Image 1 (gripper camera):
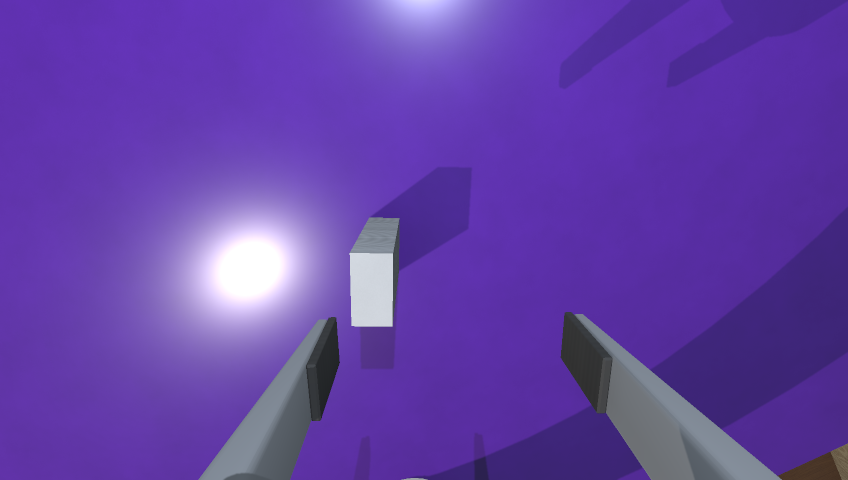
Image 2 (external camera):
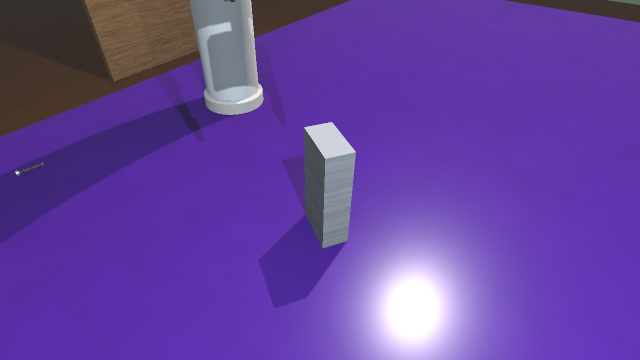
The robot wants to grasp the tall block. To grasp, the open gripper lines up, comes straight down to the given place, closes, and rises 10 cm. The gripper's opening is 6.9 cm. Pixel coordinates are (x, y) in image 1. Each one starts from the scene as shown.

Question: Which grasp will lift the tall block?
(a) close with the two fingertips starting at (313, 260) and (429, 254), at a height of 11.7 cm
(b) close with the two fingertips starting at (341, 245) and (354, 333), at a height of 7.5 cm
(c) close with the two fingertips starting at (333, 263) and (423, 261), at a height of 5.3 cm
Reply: (c)
